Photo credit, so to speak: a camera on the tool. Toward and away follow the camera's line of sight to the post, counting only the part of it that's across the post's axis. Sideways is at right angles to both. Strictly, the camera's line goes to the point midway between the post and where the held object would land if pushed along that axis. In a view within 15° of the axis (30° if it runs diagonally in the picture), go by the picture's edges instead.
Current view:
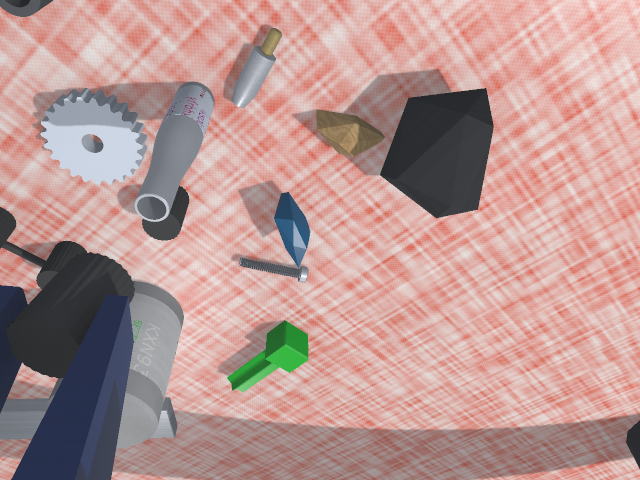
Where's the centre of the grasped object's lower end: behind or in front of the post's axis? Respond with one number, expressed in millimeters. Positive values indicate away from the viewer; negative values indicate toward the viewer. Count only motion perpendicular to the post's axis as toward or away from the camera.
-2.5
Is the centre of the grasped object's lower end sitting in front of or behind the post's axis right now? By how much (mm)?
2.5 mm in front
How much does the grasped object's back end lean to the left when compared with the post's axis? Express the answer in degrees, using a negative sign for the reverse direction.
11
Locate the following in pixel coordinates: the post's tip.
(151, 208)
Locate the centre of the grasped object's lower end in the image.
(100, 281)
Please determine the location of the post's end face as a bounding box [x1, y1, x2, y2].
[133, 193, 169, 222]
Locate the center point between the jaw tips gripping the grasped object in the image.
(70, 312)
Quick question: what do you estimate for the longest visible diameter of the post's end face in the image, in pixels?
37
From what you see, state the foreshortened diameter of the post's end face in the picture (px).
27
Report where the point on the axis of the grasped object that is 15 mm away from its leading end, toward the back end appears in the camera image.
(70, 319)
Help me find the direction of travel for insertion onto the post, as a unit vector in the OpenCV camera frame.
[-0.02, -0.62, 0.78]
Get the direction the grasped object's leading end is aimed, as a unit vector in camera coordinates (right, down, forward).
[0.14, -0.55, 0.82]
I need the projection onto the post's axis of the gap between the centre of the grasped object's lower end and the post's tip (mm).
40.2
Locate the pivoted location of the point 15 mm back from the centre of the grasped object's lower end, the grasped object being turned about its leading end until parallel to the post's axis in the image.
(81, 323)
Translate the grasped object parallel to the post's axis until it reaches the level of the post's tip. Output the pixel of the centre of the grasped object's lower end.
(138, 196)
